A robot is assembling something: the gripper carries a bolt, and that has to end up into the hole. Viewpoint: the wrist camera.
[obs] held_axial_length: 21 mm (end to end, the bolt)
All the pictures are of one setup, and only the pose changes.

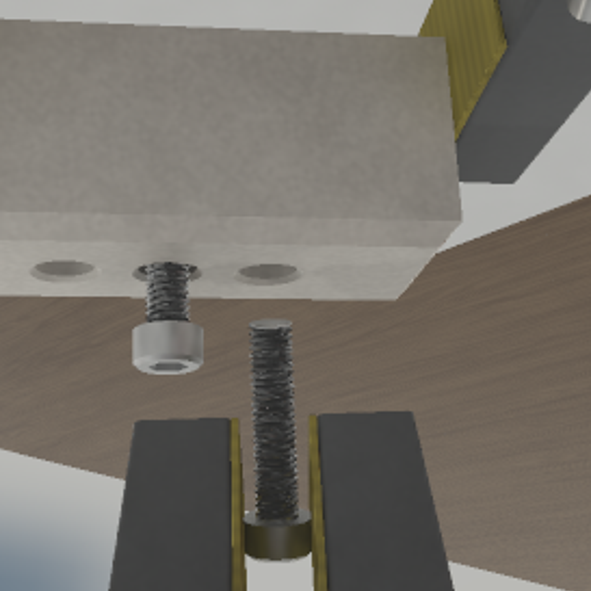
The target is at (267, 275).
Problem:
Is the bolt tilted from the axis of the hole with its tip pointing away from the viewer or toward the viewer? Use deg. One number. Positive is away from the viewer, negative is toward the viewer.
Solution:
-24
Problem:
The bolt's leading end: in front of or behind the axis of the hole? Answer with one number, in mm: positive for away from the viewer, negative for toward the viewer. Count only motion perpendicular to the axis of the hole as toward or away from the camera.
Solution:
-1.6

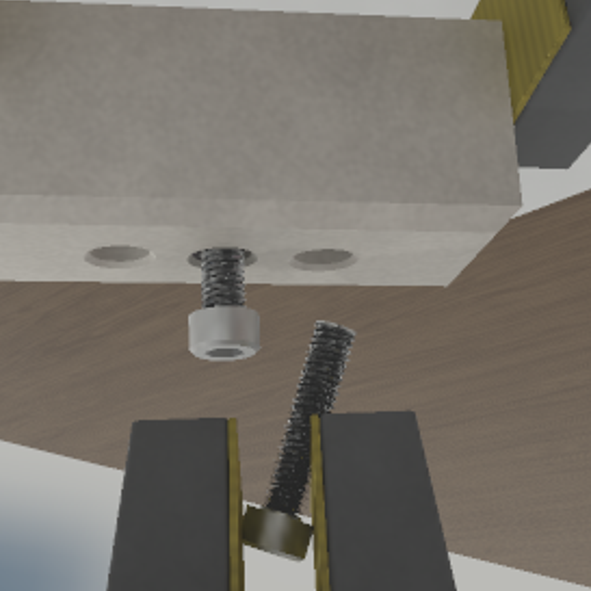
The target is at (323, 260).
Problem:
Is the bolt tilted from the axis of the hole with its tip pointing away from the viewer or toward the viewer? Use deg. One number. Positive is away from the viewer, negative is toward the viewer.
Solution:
-6
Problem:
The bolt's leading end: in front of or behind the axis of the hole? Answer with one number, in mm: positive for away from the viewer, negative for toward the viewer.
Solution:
3.4

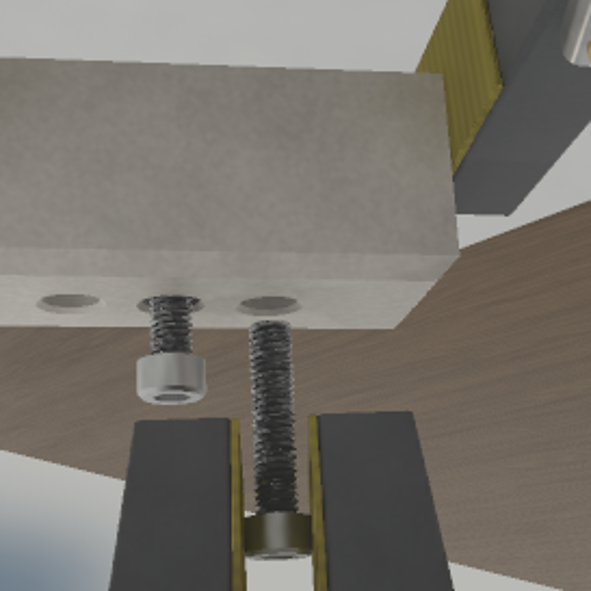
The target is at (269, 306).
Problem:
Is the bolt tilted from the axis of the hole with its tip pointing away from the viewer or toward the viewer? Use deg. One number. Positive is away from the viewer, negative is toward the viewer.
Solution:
0
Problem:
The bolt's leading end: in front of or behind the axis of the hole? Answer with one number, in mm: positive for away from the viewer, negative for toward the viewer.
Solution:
0.0

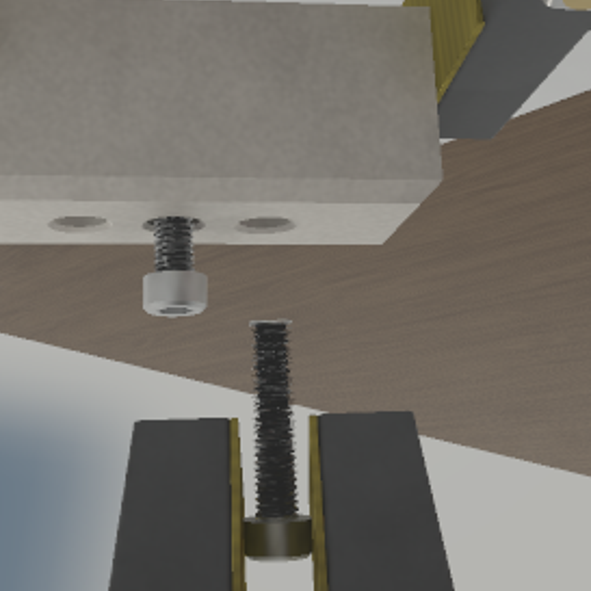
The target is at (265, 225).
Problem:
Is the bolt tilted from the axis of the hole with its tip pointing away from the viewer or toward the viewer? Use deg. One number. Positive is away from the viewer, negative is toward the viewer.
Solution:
-10
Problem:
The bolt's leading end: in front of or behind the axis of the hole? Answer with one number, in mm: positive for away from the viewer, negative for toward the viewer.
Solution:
-9.8

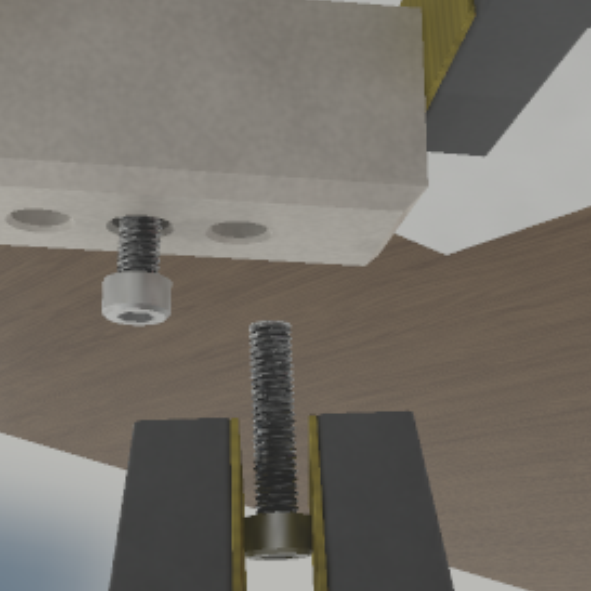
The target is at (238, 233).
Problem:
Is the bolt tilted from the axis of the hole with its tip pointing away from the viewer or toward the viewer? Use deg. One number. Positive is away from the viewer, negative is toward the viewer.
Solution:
0
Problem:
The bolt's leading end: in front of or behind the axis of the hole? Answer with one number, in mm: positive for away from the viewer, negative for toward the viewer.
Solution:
2.2

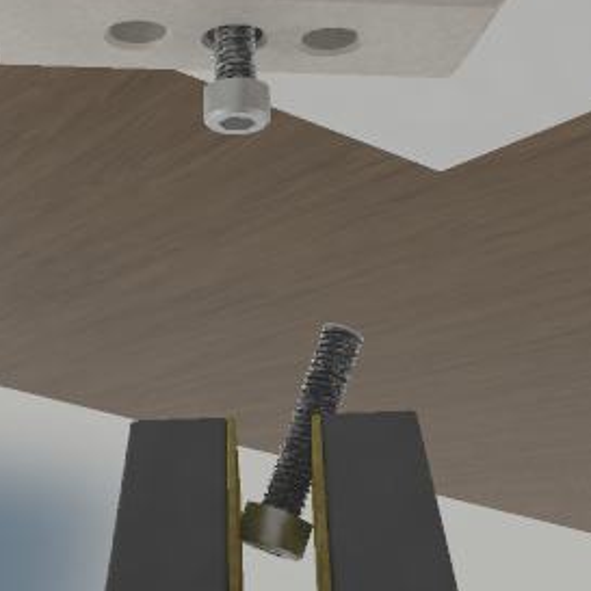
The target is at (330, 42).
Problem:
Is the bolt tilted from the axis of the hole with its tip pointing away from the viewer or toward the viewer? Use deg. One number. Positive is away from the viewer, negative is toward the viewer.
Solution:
2
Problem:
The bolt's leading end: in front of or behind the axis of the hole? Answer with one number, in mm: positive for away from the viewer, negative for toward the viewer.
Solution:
4.8
